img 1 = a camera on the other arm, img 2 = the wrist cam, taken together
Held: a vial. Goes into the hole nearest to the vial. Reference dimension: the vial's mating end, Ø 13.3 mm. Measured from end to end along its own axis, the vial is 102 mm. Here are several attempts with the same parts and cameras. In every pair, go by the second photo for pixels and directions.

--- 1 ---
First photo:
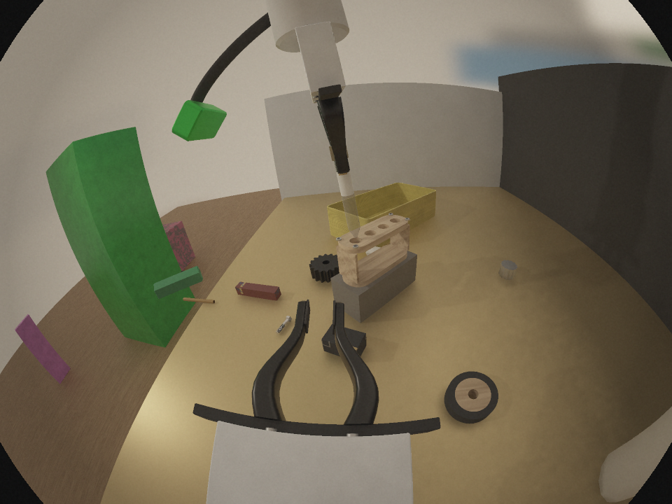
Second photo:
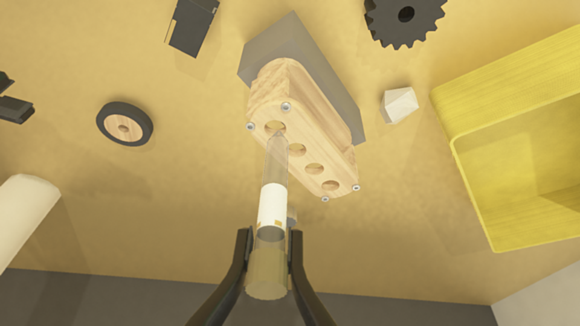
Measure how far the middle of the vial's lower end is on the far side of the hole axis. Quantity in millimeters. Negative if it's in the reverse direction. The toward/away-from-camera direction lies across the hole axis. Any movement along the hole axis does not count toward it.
0.6
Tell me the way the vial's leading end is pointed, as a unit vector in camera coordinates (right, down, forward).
[0.02, -0.68, 0.73]

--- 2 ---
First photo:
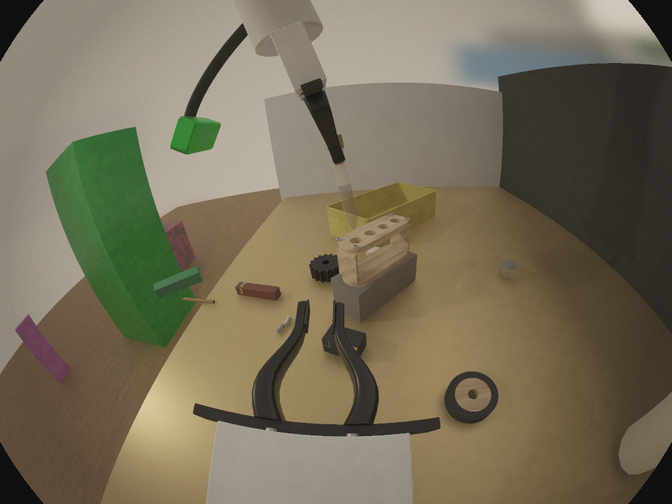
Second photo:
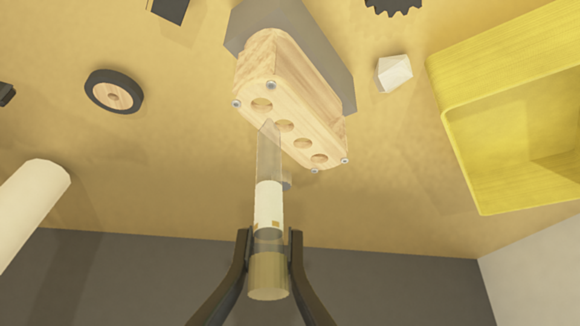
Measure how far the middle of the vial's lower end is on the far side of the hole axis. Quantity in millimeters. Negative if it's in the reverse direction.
-1.0
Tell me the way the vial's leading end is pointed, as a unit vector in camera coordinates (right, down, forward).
[-0.04, -0.77, 0.64]

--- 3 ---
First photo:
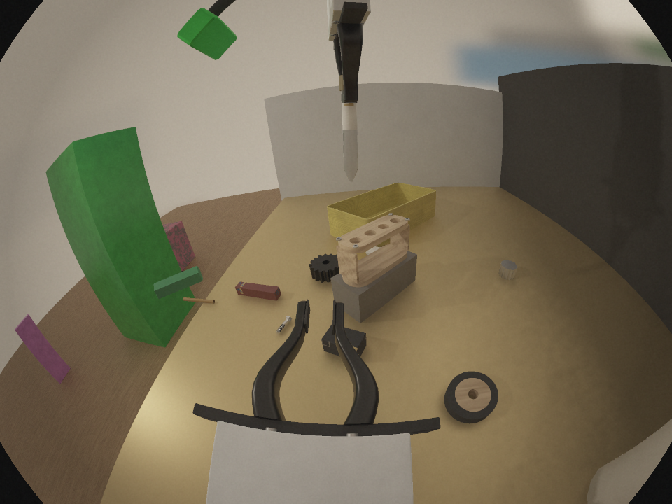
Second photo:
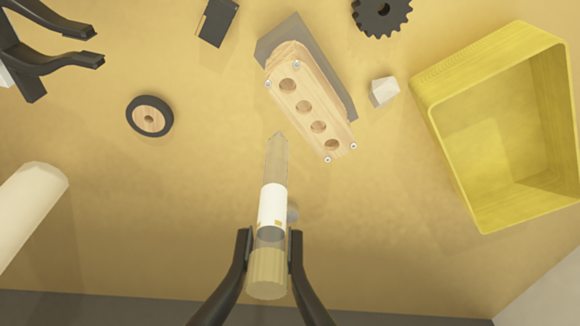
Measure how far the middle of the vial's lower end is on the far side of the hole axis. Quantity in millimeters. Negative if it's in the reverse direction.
0.0
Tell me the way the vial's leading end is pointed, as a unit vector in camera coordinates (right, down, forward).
[0.02, -0.68, 0.73]
